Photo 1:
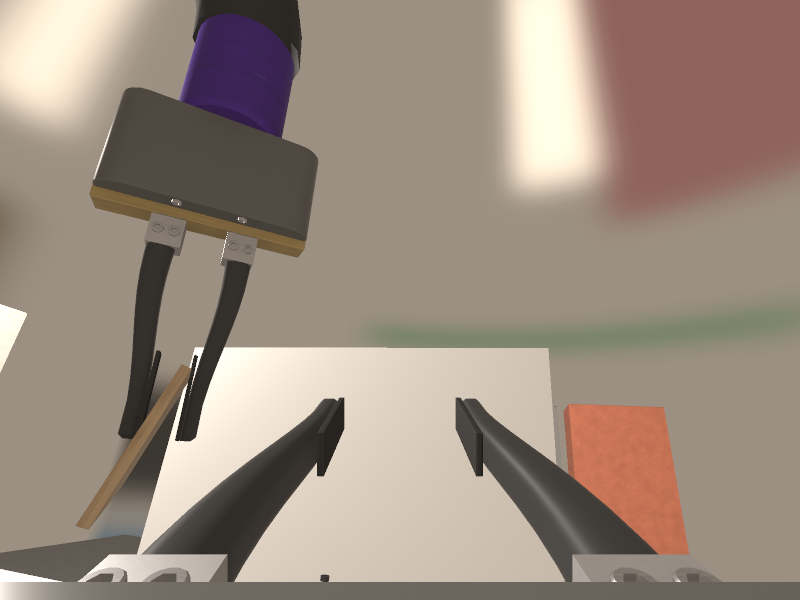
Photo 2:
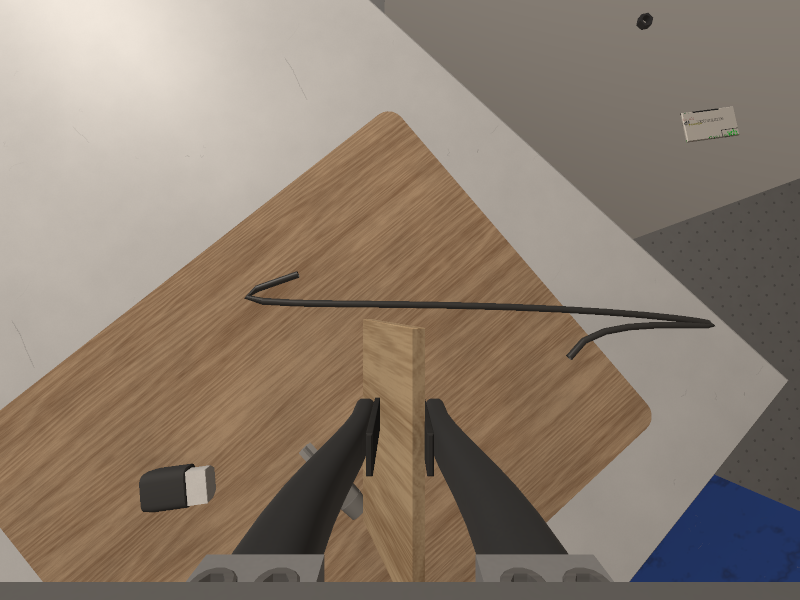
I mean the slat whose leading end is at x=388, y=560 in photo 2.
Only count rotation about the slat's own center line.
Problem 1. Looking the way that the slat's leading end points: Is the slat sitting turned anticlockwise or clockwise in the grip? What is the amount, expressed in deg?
Anticlockwise, 19.5 deg
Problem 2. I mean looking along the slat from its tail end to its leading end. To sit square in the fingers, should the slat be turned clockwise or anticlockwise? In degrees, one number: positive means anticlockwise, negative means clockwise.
-19.5
